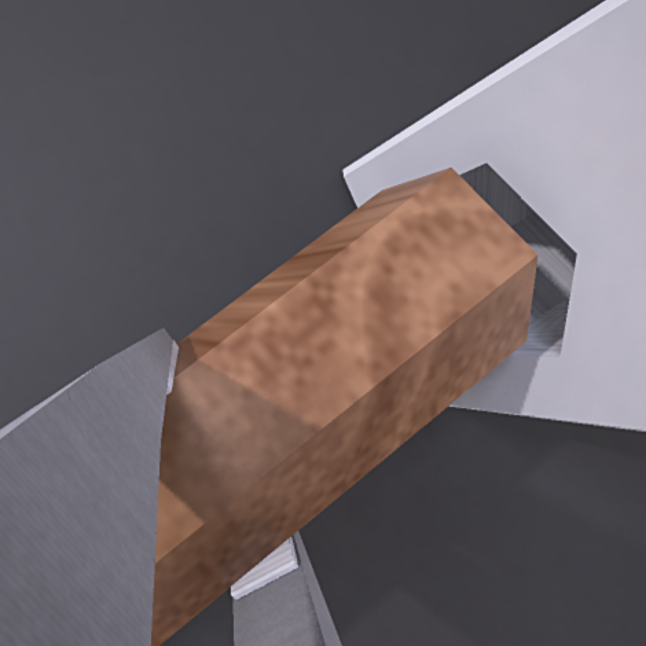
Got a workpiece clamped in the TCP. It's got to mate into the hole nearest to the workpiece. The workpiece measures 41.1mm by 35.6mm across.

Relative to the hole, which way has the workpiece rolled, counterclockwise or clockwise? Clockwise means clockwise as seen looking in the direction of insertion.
Clockwise

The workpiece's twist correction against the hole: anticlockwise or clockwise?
The twist correction is anticlockwise.

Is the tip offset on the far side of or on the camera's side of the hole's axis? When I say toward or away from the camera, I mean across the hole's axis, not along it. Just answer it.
Camera's side

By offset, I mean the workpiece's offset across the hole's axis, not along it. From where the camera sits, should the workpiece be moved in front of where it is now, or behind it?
behind

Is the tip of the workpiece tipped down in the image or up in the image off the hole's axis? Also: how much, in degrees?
Up, 6°

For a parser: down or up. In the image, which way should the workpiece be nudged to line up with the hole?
down

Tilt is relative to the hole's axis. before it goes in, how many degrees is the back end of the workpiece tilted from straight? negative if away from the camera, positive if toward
-2°

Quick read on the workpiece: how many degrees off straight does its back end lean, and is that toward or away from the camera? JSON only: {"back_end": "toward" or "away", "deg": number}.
{"back_end": "away", "deg": 2}
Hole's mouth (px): (482, 272)
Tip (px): (452, 263)
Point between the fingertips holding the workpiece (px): (204, 438)
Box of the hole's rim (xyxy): [413, 167, 574, 356]
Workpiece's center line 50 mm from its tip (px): (253, 419)
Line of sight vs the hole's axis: 53°

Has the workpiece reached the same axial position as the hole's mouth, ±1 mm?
No
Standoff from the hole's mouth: 0.0087 m
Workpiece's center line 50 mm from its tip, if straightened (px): (239, 395)
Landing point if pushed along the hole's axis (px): (486, 242)
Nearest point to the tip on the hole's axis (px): (450, 292)
